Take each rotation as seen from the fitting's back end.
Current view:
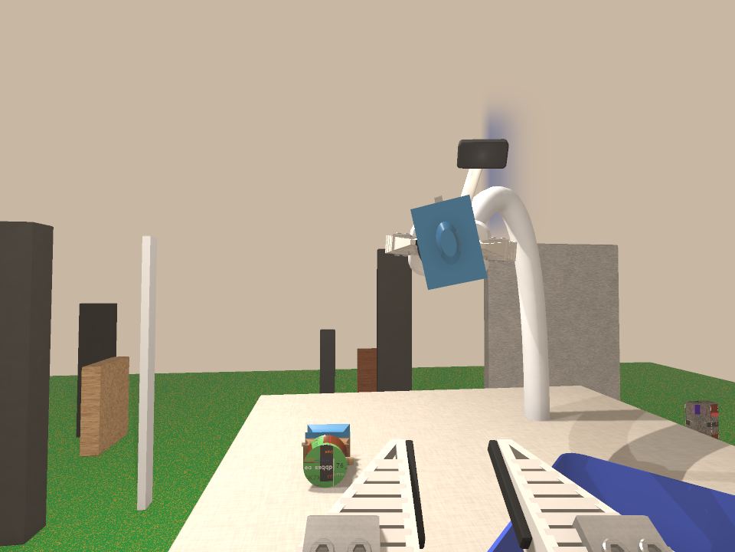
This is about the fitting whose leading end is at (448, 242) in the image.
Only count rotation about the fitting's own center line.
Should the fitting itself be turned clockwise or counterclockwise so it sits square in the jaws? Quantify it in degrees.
16° counterclockwise
